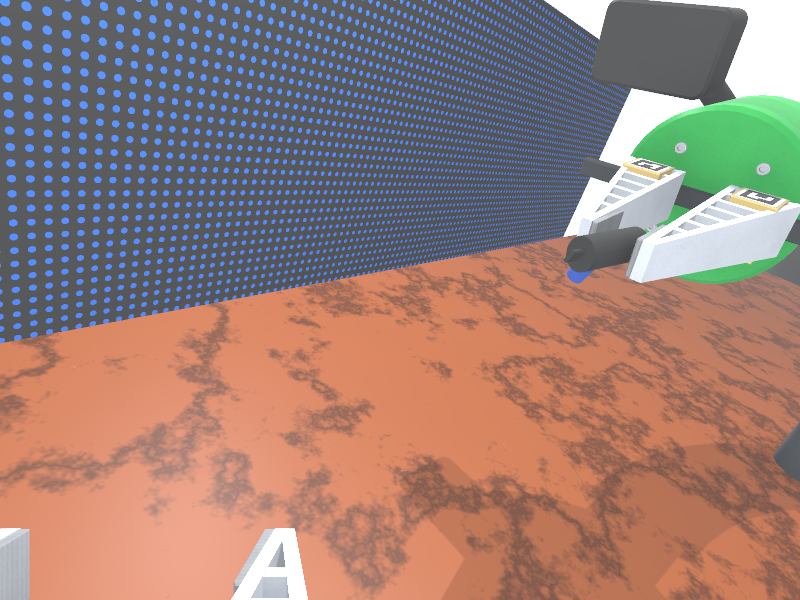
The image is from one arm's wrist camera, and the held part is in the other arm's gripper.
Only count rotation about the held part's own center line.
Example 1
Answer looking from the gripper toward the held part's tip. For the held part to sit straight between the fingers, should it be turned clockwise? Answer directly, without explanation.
Yes
